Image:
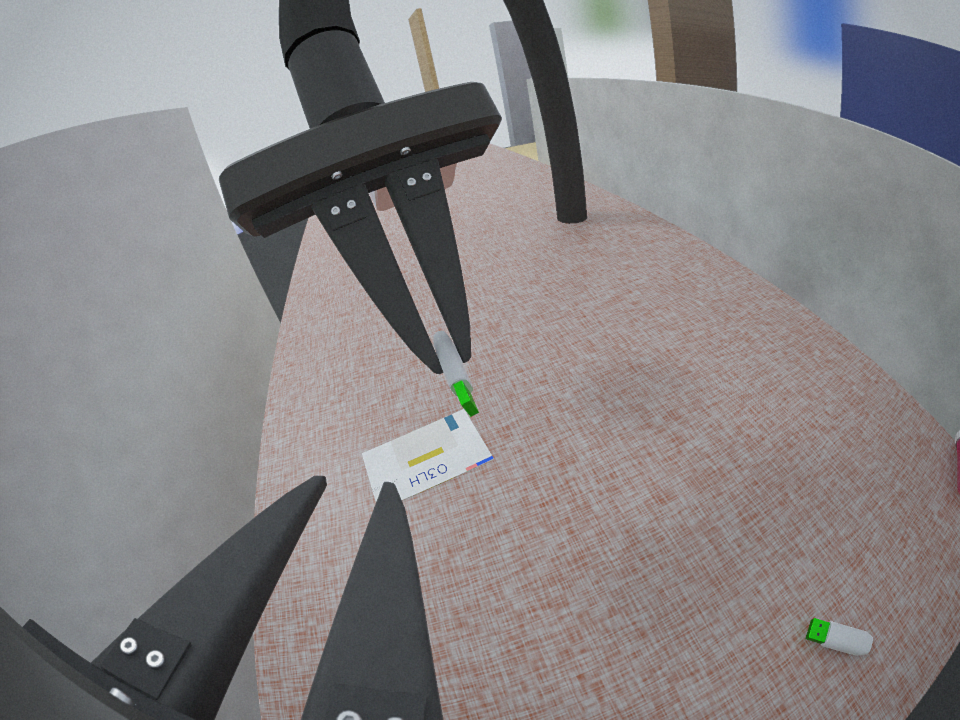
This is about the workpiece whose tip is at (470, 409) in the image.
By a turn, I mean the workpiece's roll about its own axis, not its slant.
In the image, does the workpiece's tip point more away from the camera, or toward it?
toward
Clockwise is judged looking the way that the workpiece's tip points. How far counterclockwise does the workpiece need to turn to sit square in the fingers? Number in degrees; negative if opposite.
13
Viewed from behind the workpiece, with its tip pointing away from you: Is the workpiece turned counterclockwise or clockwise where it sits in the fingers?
clockwise
